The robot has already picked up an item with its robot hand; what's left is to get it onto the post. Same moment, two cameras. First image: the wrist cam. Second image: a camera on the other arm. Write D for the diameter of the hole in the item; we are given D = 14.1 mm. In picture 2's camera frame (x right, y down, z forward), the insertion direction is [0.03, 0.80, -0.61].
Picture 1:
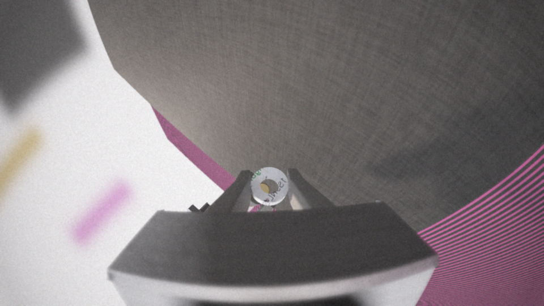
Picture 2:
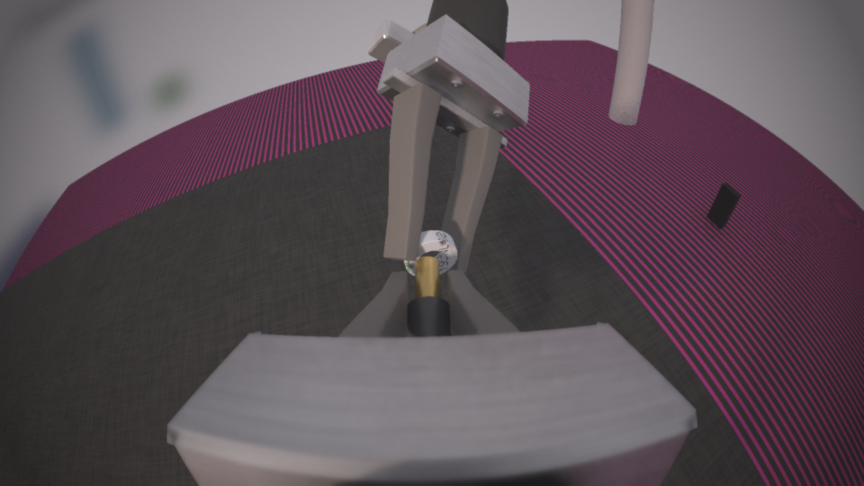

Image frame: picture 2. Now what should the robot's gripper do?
Swing the item's back end 12.0° to the right and 6.8° toward the viewer, pivoting on its leading end. Move the item 2.4 mm to the left and 3.7 mm toward the viewer. Then slide it straight on.
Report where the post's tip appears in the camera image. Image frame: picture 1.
(262, 190)
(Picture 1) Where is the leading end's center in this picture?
(268, 187)
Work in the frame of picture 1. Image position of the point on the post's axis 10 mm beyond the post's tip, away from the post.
(264, 188)
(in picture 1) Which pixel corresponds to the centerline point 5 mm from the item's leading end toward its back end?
(269, 185)
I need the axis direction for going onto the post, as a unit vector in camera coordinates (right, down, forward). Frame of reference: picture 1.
[-0.20, 0.28, 0.94]
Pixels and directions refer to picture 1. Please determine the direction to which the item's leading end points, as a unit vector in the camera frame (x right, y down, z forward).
[-0.11, 0.49, 0.87]
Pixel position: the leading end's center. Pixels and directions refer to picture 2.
(431, 260)
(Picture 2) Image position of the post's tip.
(427, 261)
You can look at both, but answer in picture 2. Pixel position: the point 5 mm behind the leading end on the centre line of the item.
(429, 253)
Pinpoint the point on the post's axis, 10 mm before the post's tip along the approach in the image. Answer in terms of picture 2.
(426, 245)
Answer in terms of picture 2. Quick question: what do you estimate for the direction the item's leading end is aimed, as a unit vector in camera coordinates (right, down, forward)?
[0.24, 0.70, -0.68]
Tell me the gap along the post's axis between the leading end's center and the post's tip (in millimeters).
3.3 mm
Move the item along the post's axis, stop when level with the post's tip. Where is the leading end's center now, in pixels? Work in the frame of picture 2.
(432, 265)
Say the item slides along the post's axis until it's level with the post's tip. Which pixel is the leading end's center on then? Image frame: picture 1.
(268, 188)
